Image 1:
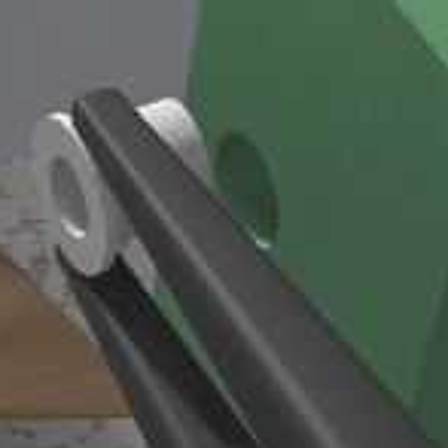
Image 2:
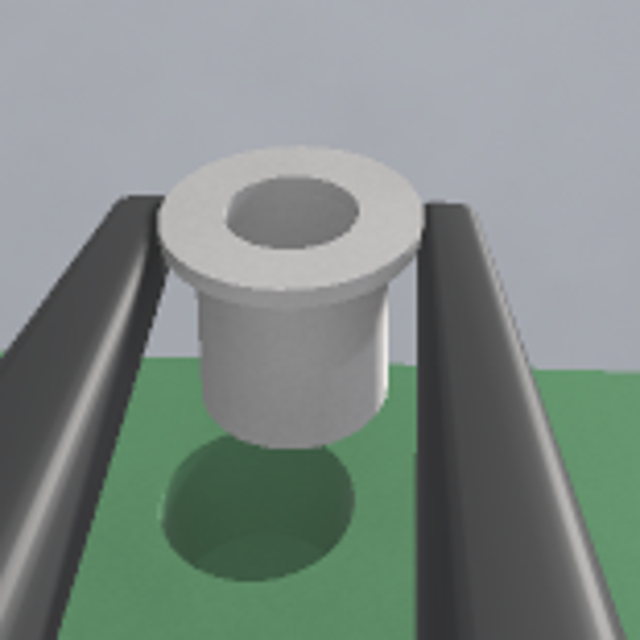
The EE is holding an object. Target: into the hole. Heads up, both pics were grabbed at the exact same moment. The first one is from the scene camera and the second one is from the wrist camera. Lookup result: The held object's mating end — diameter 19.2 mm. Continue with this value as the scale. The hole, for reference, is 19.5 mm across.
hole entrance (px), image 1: (246, 189)
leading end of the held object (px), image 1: (182, 157)
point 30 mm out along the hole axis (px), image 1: (82, 253)
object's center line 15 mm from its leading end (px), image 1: (99, 186)
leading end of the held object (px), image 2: (295, 383)
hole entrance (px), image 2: (257, 500)
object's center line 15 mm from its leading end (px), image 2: (292, 258)
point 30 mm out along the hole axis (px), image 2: (247, 247)
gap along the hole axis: 7.5 mm
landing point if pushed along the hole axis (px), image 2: (296, 440)
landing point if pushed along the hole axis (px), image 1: (223, 141)

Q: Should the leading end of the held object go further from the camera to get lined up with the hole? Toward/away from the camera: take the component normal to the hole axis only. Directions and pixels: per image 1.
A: no
